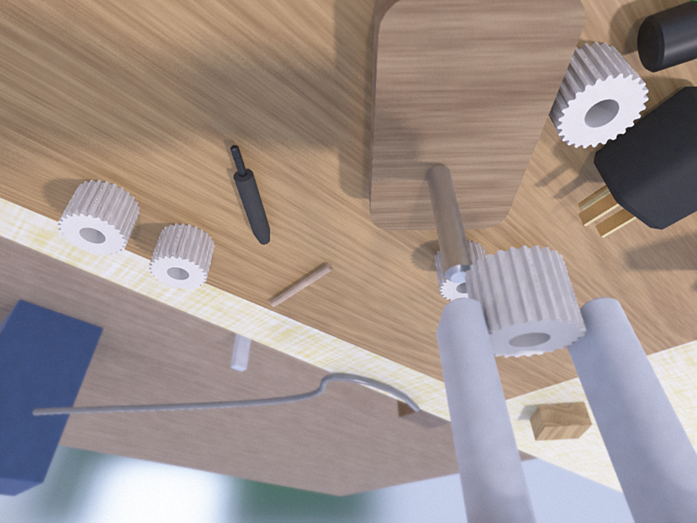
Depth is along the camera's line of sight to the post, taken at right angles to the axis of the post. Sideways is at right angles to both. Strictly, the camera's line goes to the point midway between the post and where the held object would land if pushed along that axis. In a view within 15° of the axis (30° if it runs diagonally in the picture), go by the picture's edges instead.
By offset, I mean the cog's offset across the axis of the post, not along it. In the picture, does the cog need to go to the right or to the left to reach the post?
It needs to go to the left.
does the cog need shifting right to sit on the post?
no
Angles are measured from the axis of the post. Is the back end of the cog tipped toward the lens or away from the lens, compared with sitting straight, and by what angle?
Away from the lens, 6.2°
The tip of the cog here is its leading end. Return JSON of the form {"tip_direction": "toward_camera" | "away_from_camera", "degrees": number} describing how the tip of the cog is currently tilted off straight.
{"tip_direction": "toward_camera", "degrees": 6.2}
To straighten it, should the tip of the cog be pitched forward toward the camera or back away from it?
The tip should be pitched back away from the camera.
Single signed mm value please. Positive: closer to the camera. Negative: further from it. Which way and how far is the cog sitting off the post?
1.2
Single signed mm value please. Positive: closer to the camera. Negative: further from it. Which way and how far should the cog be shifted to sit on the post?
-1.2
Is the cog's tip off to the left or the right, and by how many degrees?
The right, 2.6°
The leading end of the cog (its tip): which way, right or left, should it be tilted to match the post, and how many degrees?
Left, 2.6°
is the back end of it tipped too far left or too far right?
left
